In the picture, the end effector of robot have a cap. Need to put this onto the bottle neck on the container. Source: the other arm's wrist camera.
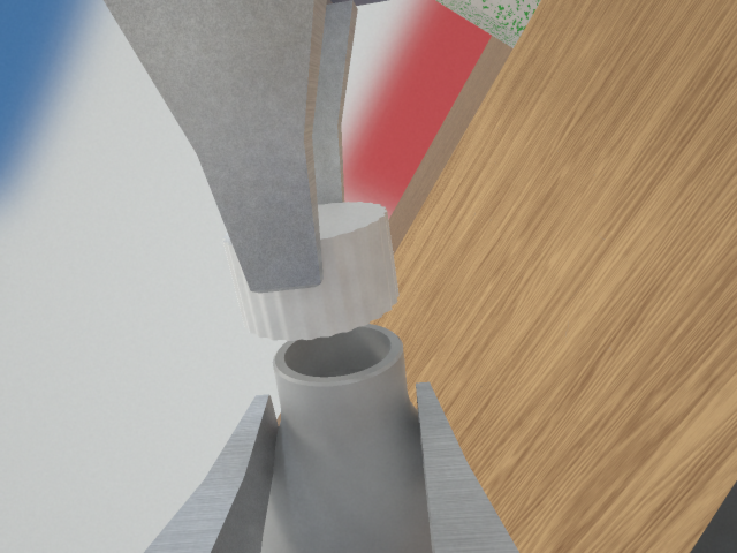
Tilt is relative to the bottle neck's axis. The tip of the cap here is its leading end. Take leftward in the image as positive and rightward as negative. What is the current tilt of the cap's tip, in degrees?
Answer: -3°
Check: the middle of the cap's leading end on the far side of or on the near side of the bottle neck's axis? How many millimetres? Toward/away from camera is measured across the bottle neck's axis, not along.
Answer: 2 mm to the far side
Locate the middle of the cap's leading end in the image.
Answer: (321, 304)
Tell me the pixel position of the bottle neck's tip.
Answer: (337, 349)
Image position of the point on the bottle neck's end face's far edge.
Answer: (333, 324)
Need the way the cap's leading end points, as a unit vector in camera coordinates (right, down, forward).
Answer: [0.15, 0.93, 0.32]
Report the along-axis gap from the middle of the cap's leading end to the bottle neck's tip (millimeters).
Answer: 12
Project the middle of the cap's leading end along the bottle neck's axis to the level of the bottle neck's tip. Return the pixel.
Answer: (327, 347)
